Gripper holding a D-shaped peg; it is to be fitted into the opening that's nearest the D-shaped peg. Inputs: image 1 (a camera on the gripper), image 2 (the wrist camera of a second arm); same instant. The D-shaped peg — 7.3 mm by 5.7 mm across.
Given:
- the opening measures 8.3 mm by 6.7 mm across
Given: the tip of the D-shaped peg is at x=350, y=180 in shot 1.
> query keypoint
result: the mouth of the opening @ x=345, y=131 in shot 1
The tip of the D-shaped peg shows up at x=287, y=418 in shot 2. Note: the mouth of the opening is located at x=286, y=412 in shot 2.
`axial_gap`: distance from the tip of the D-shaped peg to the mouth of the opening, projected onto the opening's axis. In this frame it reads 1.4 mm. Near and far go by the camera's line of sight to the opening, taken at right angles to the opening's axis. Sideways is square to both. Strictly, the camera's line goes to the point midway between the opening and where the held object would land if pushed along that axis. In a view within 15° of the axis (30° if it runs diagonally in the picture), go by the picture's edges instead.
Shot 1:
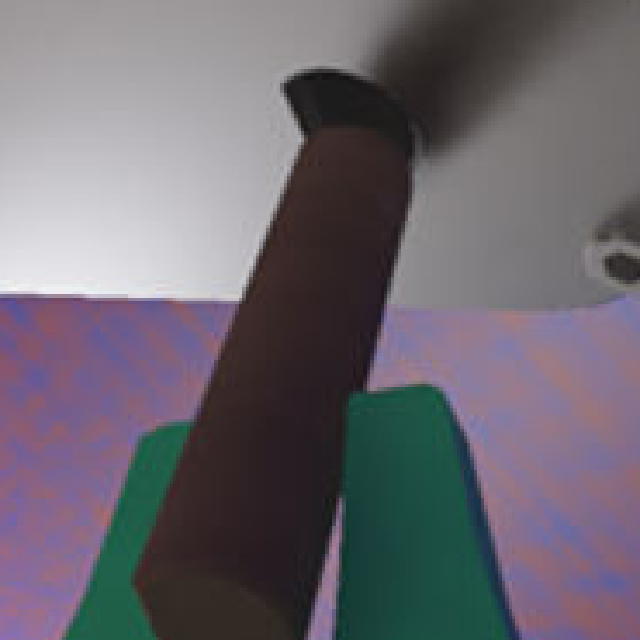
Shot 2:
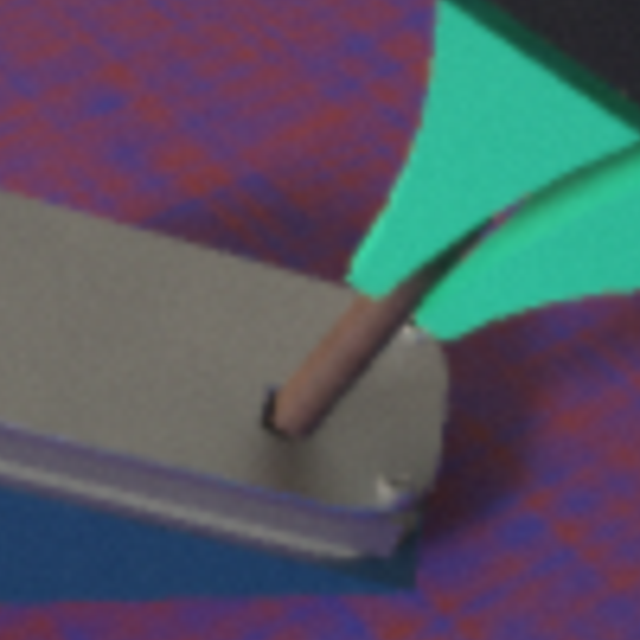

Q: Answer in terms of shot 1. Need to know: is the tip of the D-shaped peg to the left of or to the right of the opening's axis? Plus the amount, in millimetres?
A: 1.7 mm right

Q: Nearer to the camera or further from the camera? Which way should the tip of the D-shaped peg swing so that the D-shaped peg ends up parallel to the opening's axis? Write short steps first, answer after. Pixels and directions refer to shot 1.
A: If it were straight, the D-shaped peg would be seen about 49° from end-on
It's seen about 29° from end-on
Its back end leans 49 - 29 = 20° nearer to the camera, so its tip points further from the camera
=> Nearer

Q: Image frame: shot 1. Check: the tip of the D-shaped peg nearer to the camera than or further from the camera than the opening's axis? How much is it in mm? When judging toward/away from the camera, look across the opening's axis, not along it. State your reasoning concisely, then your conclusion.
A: Shot 1: tip at x=350, y=180, opening at x=345, y=131
Shot 2: tip at x=287, y=418, opening at x=286, y=412
Let g be the gap along the axis, d the offset away from shot 1's camera, and s the offset to the right in shot 1
s ≈ 1.7 mm
In shot 1 it looks 2.2 mm out along the axis: 0.74 g + 0.68 d - 0.01 s = 2.2
In shot 2 it looks -0.7 mm out along the axis: 0.74 g - 0.54 d - 0.39 s = -0.7
Solving: g = 1.3 mm, d = 1.8 mm
=> 1.8 mm further

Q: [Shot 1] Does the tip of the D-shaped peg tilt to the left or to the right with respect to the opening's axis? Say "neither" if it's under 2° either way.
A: Left
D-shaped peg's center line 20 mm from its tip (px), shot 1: x=288, y=378
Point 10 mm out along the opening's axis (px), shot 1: x=273, y=250
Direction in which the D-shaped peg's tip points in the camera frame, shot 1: [0.16, -0.46, 0.87]
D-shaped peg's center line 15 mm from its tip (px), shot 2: x=358, y=333
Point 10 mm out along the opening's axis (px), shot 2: x=308, y=355
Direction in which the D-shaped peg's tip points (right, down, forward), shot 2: [-0.64, 0.71, 0.29]
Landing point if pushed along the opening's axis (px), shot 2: x=284, y=426
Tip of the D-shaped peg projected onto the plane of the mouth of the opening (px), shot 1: x=359, y=165

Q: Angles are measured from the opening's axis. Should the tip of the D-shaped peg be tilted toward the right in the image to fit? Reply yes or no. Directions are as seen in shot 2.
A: yes

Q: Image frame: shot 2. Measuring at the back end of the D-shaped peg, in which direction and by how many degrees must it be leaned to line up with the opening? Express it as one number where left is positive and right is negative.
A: +17°

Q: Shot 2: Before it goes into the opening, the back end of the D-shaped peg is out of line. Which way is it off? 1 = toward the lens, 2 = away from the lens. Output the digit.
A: 2
